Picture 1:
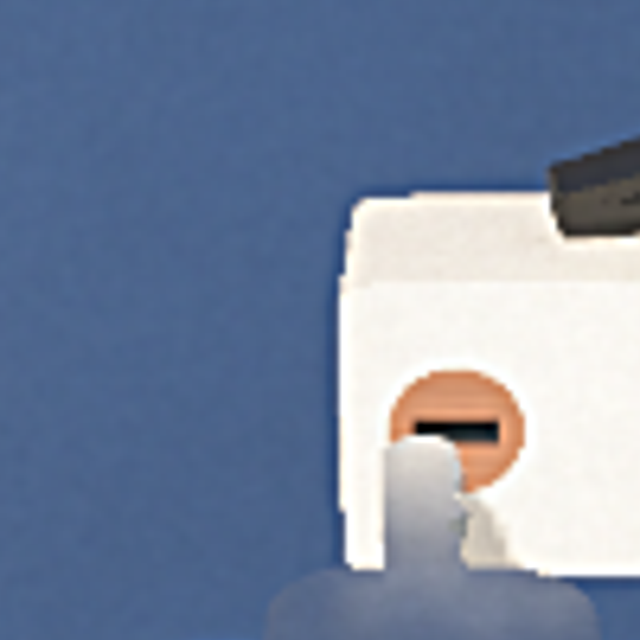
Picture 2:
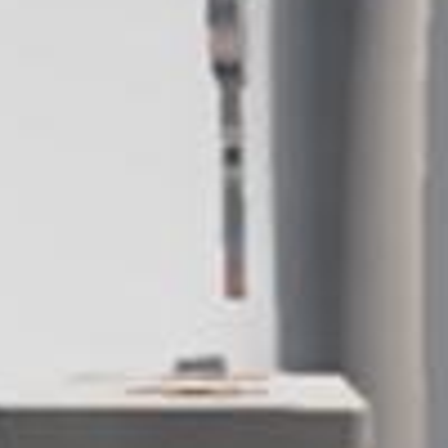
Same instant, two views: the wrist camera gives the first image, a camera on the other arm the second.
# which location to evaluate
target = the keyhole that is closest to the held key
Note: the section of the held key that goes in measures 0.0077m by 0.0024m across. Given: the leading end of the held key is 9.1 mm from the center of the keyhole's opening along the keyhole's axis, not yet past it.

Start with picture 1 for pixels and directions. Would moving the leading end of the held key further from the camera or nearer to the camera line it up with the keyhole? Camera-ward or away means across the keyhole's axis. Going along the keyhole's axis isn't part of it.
Further

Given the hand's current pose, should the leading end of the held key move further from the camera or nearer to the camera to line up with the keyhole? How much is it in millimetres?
Further, 3 mm

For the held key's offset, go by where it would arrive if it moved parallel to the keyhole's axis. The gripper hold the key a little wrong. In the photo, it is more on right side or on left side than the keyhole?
Left side

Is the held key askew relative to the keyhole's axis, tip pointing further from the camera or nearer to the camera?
Nearer

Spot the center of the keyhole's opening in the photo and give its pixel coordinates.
(456, 431)

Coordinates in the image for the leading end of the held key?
(423, 445)

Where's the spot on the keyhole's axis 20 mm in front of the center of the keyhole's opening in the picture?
(456, 523)

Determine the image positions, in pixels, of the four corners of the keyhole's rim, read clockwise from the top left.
(414, 418), (497, 417), (497, 444), (414, 445)

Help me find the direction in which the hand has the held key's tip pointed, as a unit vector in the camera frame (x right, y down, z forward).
[-0.04, -0.54, 0.84]

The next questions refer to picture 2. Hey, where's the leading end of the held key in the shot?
(236, 299)

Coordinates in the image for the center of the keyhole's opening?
(211, 378)

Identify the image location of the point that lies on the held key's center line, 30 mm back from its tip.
(229, 43)

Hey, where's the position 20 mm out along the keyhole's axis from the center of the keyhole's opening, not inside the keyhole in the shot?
(212, 203)

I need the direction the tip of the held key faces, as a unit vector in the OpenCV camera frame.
[0.03, 0.98, 0.20]

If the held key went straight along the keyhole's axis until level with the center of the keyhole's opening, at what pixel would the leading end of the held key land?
(235, 377)

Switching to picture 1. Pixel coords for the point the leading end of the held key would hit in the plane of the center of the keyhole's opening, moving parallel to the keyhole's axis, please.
(424, 407)
